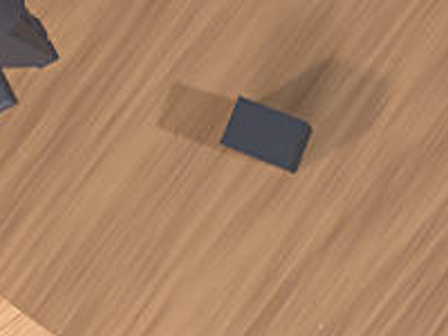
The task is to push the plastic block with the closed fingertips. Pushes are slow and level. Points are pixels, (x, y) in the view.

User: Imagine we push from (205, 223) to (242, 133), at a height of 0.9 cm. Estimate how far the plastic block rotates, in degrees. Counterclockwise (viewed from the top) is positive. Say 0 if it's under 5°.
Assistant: -41
